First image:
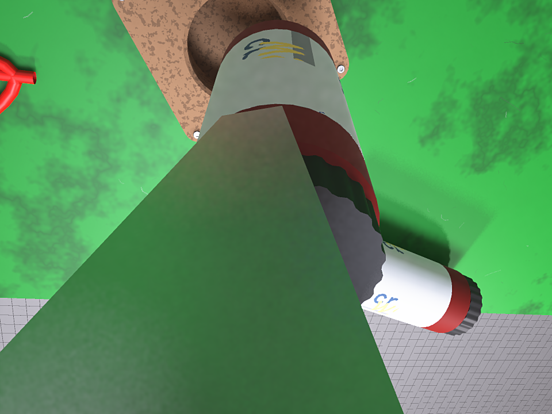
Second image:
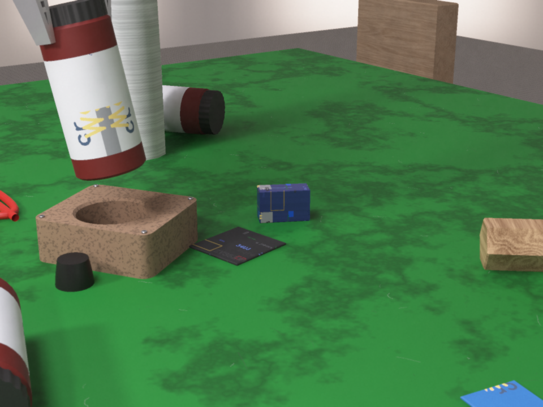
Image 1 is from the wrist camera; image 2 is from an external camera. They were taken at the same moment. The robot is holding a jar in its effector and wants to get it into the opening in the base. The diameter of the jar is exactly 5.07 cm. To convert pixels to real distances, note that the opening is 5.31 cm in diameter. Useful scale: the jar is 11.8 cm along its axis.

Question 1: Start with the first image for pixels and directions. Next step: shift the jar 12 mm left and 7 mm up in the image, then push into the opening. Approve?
Not yet. Swing the jar's tail end 10 degrees right and 6 degrees up in the image, pivoting on its leading end. Then make that move, and push it straight in.
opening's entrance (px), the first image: (241, 48)
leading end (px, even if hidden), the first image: (277, 79)
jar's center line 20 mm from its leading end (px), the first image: (277, 97)
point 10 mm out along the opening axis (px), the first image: (243, 52)
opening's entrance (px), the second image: (112, 210)
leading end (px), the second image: (111, 169)
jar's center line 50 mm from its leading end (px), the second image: (93, 101)
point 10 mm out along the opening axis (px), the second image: (111, 197)
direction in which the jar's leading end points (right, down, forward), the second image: [0.19, 0.93, 0.30]
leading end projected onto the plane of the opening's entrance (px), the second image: (114, 216)
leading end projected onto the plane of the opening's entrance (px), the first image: (265, 61)
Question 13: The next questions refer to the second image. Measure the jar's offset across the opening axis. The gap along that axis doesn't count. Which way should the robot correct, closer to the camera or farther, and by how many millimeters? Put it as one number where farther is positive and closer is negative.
+13 mm
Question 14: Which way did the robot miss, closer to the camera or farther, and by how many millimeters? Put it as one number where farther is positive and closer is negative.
-13 mm
